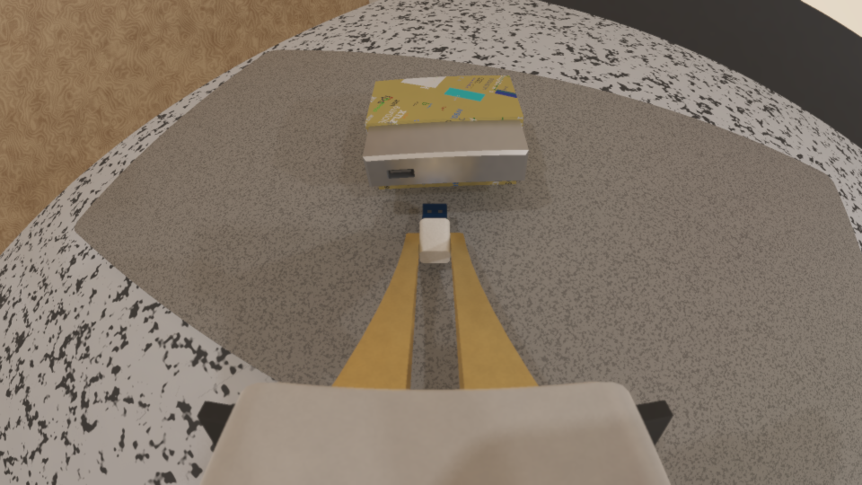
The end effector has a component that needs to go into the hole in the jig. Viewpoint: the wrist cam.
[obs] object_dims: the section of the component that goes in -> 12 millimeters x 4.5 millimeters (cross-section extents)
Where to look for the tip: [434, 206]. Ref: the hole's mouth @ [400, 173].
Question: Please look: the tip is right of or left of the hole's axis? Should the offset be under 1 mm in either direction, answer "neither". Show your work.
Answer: Tip at [434, 206], hole at [400, 173]
Gap along the axis ≈ 1.0 mm
Pushed straight in, it lands at [434, 204]
Its miss has a component of 35.2 px right
Scale that way ≈ 2.09 px/mm
Offset = 35.2 / 2.09 = 16.8 mm
So: Right
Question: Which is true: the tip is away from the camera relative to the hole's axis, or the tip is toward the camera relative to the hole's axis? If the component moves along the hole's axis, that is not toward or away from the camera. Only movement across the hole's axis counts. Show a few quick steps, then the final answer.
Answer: Tip at [434, 206], hole at [400, 173]
Gap along the axis ≈ 1.0 mm
Pushed straight in, it lands at [434, 204]
Its miss has a component of 29.9 px away from the camera
Scale that way ≈ 1.51 px/mm
Offset = 29.9 / 1.51 = 19.8 mm
So: Away
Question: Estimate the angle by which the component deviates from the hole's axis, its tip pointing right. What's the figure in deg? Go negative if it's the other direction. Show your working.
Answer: Tip at [434, 206]
30 mm back along its center line: [434, 254]
If it were straight, that would be at [434, 254]
The difference has a component of 0.0 px right
At about 2.24 px/mm, that's 0.0 / 2.24 = 0.0 mm
Its back end leans asin(0.0 / 30) = 0° that way
So: 0
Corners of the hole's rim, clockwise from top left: [386, 170], [413, 168], [414, 177], [387, 178]
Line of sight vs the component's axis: 46 deg
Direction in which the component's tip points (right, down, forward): [0.00, -0.78, 0.62]
